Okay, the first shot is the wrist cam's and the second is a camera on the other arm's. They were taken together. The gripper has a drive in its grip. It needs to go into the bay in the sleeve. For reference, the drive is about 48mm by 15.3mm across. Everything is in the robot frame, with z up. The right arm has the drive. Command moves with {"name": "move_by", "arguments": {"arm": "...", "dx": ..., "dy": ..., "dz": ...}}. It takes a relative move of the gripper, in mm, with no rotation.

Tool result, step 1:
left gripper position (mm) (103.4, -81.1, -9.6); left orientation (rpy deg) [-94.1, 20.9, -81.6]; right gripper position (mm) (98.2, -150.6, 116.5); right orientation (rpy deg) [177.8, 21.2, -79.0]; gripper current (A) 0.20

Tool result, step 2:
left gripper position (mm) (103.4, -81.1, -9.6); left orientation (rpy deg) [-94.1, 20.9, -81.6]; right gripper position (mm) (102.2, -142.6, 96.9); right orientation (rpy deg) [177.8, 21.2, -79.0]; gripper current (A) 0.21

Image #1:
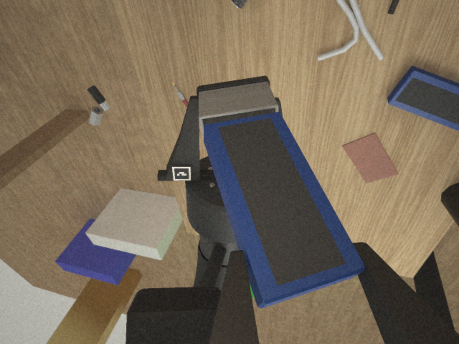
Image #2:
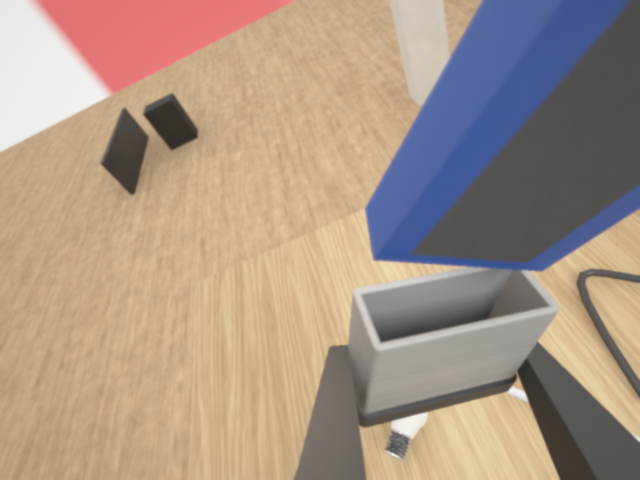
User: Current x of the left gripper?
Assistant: 103.4
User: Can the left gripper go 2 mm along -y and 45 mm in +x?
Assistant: {"name": "move_by", "arguments": {"arm": "left", "dx": 45.0, "dy": -2.0, "dz": 0.0}}
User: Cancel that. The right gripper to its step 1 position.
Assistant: {"name": "move_by", "arguments": {"arm": "right", "dx": -4.0, "dy": -8.0, "dz": 19.6}}
